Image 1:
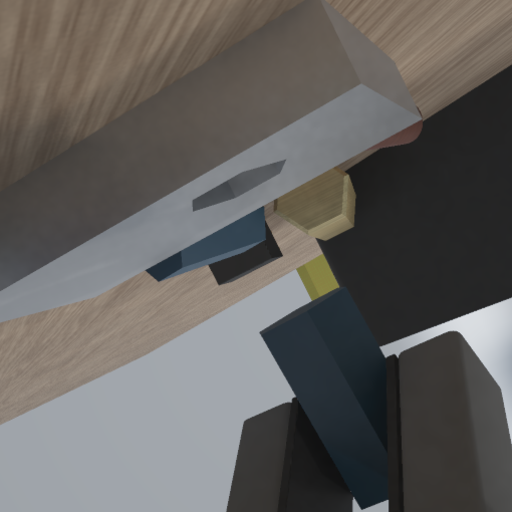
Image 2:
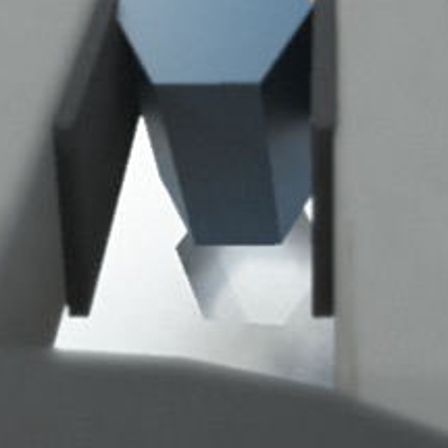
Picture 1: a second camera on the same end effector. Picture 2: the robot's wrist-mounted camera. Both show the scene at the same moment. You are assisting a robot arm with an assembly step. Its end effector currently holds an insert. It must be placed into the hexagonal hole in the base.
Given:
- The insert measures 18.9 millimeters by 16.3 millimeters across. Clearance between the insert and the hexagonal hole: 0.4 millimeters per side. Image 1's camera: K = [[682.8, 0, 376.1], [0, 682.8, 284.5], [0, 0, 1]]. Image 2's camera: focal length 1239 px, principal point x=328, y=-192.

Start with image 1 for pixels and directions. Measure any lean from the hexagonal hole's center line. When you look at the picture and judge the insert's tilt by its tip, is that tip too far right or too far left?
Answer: The tip is too far left.
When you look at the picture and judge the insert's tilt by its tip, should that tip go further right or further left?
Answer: The tip should go further right.
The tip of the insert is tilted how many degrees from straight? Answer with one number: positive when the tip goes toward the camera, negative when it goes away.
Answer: +2°
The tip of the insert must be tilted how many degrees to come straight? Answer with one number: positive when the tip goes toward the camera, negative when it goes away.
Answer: -2°
